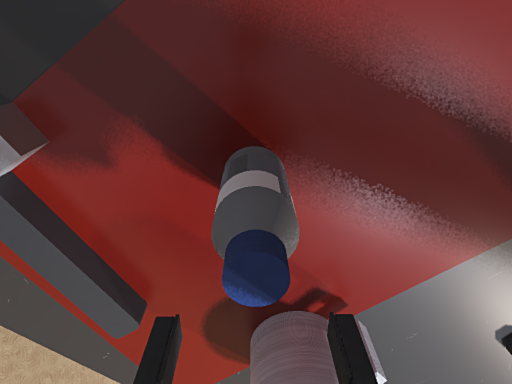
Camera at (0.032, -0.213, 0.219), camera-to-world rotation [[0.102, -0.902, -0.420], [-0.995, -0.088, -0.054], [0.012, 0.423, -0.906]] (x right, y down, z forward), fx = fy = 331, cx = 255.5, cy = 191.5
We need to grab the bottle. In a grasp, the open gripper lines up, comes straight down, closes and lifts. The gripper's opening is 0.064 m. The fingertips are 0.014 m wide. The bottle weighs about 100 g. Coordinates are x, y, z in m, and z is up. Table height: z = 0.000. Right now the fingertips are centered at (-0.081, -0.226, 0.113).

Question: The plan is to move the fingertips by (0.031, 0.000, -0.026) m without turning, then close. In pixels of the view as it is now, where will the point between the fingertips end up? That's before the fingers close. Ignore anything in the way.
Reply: (260, 232)

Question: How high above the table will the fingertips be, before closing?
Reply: 0.087 m

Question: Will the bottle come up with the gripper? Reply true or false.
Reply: true

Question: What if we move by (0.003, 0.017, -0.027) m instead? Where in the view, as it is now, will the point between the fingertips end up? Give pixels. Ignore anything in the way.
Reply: (221, 277)

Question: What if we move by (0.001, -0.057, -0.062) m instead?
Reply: (345, 250)
